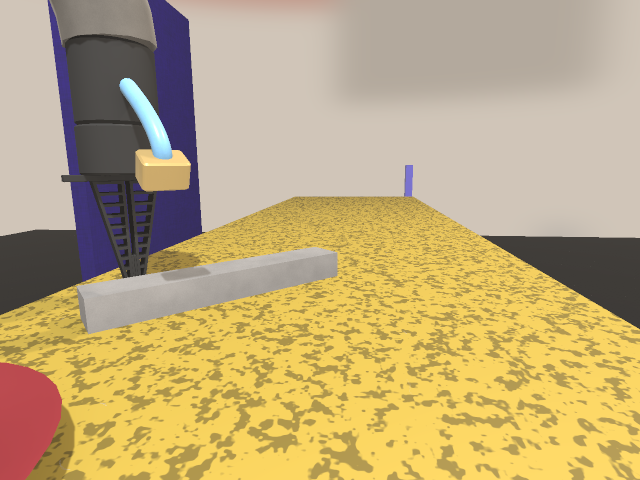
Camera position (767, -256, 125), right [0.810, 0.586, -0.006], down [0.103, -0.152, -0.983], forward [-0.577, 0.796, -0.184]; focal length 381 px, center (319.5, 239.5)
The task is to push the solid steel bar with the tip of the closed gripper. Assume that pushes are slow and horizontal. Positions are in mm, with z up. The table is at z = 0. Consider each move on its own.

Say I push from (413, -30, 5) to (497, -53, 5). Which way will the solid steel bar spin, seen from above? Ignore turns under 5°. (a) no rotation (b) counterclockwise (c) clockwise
b

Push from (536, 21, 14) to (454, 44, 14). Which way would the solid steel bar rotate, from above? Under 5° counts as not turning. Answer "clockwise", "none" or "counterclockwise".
counterclockwise

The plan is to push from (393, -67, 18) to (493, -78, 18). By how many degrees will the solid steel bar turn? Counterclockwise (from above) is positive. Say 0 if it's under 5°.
27

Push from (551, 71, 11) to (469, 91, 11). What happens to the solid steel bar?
It slides, and turns counterclockwise by about 20° (seen from above).

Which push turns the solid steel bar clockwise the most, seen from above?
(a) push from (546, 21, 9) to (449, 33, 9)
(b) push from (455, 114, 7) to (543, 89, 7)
(b)

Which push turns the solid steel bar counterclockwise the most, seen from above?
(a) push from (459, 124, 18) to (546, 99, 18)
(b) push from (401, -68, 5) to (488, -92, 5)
(b)
